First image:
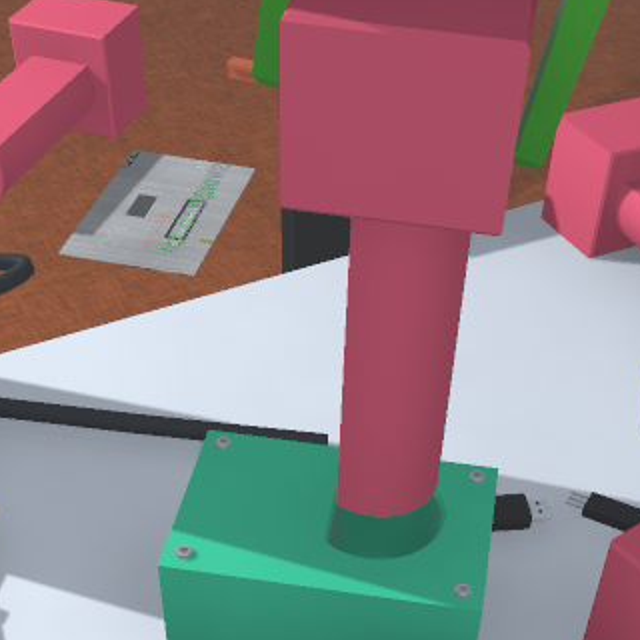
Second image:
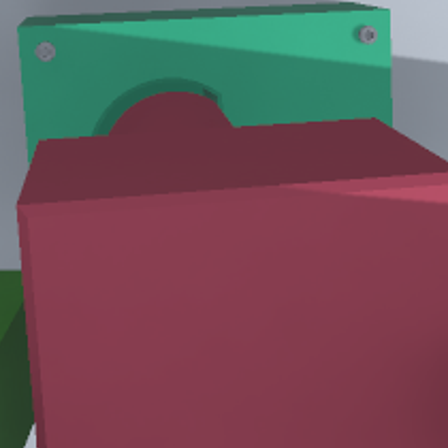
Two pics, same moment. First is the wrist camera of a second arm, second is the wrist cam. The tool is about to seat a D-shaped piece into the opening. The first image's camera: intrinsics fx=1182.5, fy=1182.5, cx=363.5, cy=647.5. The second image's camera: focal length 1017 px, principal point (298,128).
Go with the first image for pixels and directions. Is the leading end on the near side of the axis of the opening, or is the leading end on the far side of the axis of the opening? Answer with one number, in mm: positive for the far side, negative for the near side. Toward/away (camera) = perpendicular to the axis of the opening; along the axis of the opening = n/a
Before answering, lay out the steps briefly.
The first image: leading end at (378,475), opening at (376,510)
The second image: leading end at (176,163), opening at (171,160)
Let g be the gap along the axis, d the offset away from the first image's camera, and s the offset to the right in the first image
s ≈ -0.3 mm
In the first image it looks 8.7 mm out along the axis: 0.74 g + 0.67 d = 8.7
In the second image it looks 1.0 mm out along the axis: 0.21 g + 0.96 d - 0.19 s = 1.0
Solving: g = 13.6 mm, d = -2.0 mm
Answer: -2.0

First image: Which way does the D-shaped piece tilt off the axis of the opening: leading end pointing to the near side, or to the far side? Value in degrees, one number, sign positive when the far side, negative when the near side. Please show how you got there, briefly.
Leading end at (378,475)
50 mm back along its center line: (392,305)
If it were straight, that would be at (390,305)
The difference has a component of 0.0 px to the far side
At about 2.51 px/mm, that's 0.0 / 2.51 = 0.0 mm
Its tail end leans asin(0.0 / 50) = 0° that way
Answer: 0
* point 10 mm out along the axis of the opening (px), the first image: (378,481)
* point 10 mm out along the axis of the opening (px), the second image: (175,169)
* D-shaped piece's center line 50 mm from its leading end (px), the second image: (197,225)
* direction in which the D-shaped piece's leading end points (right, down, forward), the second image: [-0.19, -0.17, 0.97]
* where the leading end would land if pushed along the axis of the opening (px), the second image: (171,151)
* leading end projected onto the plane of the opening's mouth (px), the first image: (375,515)
